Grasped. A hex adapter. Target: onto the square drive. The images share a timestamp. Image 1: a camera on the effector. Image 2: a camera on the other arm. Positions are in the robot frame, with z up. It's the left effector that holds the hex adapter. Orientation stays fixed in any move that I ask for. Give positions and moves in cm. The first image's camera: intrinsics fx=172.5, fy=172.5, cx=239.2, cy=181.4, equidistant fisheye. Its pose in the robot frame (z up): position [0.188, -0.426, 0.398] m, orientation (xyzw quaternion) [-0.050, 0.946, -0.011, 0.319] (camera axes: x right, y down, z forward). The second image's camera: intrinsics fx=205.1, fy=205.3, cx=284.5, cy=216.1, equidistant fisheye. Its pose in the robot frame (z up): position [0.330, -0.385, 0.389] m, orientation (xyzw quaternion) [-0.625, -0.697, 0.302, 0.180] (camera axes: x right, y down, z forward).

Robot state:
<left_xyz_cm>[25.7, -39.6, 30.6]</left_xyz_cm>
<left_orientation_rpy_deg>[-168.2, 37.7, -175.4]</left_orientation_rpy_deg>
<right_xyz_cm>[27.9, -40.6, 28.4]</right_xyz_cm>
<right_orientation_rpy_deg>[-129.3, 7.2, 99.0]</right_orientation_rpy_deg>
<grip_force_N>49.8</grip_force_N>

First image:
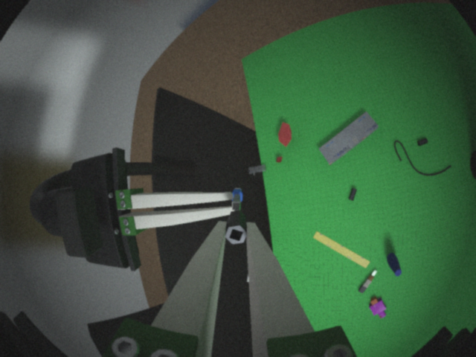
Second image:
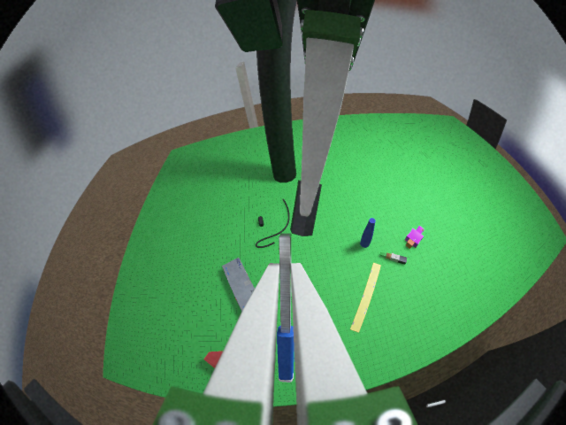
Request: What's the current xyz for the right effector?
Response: [27.9, -40.6, 28.4]

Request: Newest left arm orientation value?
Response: [-168.2, 37.7, -175.4]
